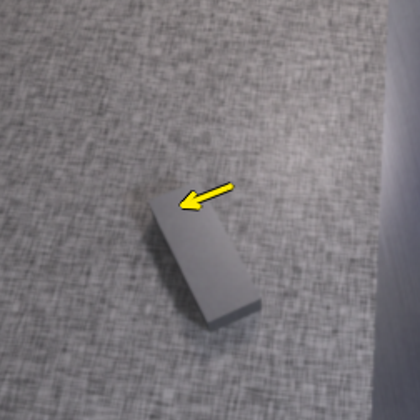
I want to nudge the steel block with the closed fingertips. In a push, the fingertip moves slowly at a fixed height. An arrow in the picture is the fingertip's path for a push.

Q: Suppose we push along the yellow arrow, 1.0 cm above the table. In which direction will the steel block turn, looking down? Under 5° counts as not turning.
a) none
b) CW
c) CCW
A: c
